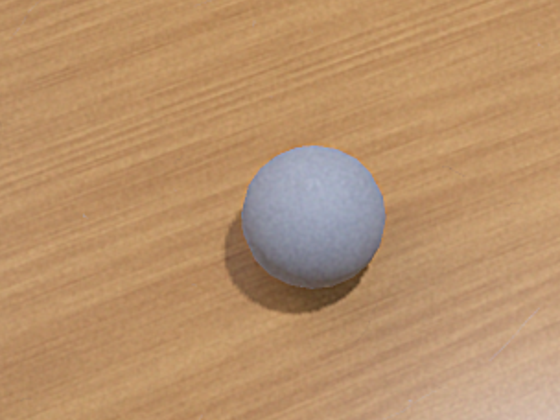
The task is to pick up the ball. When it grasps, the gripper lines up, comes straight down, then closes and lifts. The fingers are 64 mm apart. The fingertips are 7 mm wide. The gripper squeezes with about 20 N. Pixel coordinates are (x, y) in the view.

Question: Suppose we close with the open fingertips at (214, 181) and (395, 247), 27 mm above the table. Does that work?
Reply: Yes
